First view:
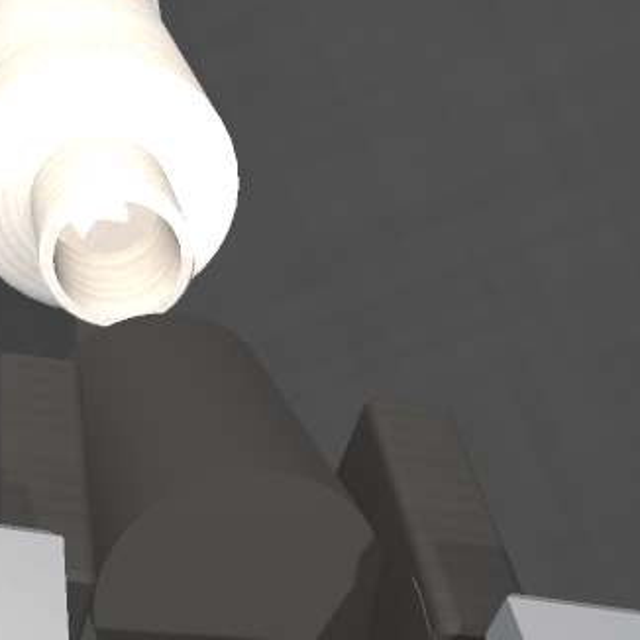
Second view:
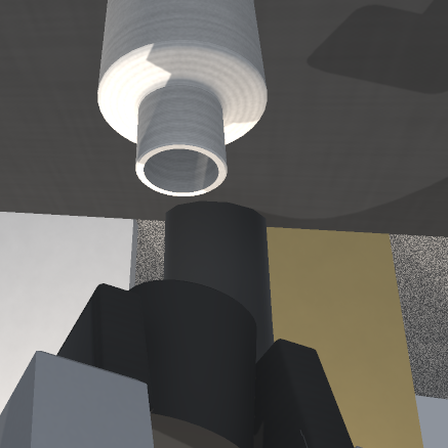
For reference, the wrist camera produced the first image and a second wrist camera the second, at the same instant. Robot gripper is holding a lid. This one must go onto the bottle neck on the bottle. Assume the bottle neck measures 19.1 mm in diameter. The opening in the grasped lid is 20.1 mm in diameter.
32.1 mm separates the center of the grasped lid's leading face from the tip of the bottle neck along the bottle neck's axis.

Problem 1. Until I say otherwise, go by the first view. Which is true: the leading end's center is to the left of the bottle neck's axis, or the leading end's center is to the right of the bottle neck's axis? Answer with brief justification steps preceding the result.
Leading end at (154, 419), bottle neck at (117, 259)
Gap along the axis ≈ 32.1 mm
Pushed straight on, it lands at (110, 259)
Its miss has a component of 6.7 px to the left
Scale that way ≈ 8.22 px/mm
Offset = 6.7 / 8.22 = 0.8 mm
So: left
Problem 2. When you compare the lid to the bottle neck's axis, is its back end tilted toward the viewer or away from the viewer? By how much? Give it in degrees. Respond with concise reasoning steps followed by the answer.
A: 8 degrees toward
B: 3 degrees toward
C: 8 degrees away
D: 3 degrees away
Leading end at (154, 419)
20 mm back along its center line: (228, 574)
If it were straight, that would be at (195, 571)
The difference has a component of 11.6 px away from the viewer
At about 10.81 px/mm, that's 11.6 / 10.81 = 1.1 mm
Its back end leans asin(1.1 / 20) = 3° that way, so its leading end points toward the viewer
So: D
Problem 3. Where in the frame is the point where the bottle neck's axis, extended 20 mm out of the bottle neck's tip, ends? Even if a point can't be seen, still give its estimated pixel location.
(143, 349)
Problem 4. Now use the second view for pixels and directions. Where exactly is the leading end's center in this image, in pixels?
(187, 315)
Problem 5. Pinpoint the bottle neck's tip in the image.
(180, 171)
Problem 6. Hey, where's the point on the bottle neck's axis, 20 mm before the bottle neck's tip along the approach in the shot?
(181, 254)
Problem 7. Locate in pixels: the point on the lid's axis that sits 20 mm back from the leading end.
(174, 431)
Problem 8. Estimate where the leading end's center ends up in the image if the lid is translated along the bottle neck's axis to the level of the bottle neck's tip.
(184, 172)
